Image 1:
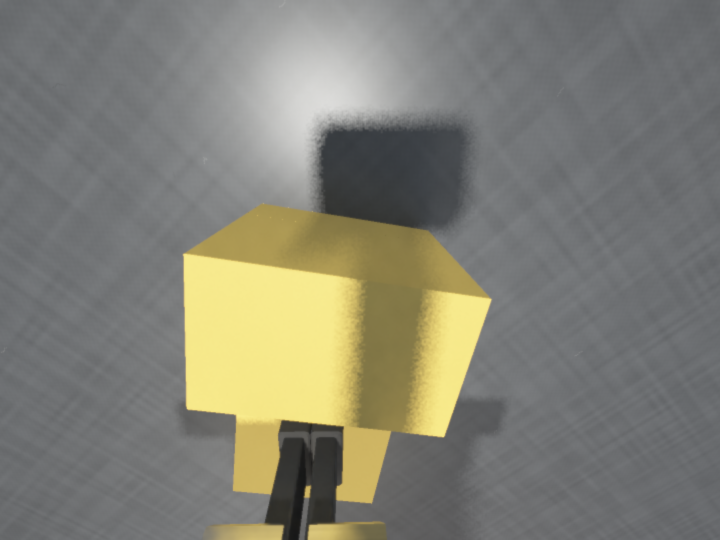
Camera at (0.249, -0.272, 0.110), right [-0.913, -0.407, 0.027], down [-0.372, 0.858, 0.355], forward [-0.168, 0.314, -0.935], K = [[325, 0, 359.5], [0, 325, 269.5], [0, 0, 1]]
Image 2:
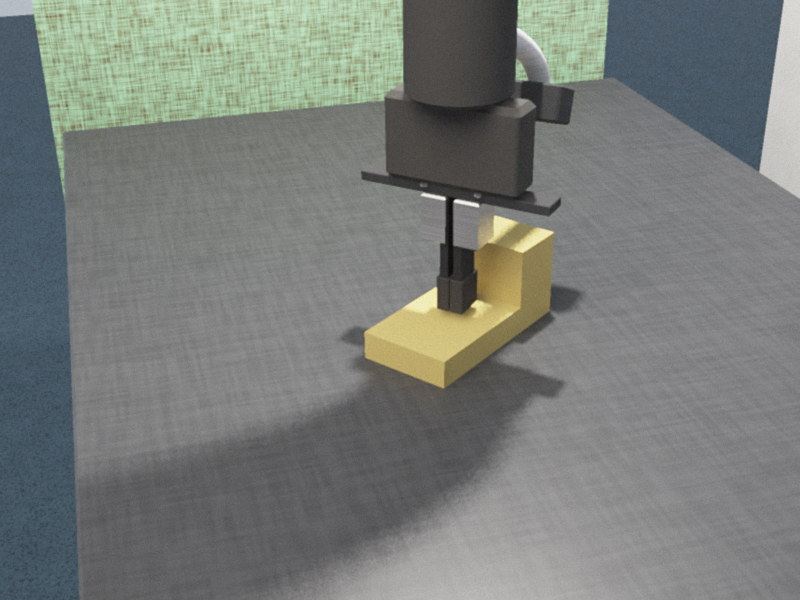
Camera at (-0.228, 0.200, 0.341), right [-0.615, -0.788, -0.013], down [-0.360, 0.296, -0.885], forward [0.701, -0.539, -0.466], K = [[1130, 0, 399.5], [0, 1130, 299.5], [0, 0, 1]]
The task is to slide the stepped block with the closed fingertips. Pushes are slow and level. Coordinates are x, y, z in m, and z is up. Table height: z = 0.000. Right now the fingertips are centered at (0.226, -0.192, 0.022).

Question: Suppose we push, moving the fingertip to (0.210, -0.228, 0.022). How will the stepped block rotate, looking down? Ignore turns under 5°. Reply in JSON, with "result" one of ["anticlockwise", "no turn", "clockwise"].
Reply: {"result": "anticlockwise"}

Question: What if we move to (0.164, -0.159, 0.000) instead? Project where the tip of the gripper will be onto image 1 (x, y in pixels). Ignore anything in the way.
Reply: (419, 461)
